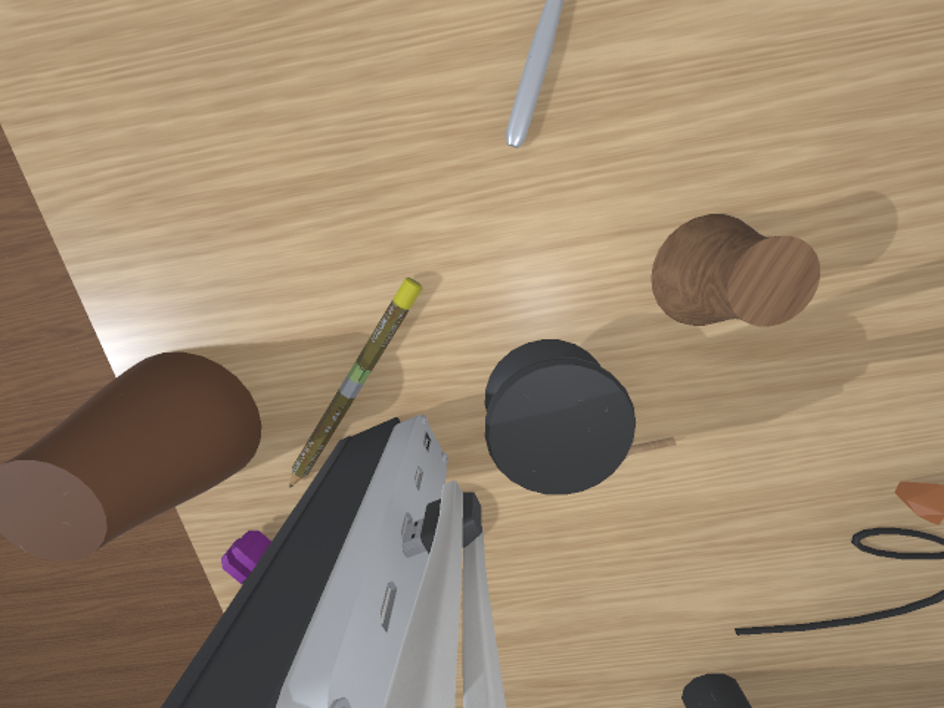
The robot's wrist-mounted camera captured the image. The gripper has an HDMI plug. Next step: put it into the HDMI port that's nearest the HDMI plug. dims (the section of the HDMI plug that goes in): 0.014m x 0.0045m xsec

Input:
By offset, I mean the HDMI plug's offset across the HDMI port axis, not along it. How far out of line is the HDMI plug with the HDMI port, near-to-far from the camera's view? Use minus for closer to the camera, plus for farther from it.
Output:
-2.6 mm
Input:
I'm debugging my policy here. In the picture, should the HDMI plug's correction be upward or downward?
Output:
Upward
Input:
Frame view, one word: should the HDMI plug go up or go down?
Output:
up
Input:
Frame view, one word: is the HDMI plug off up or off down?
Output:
down
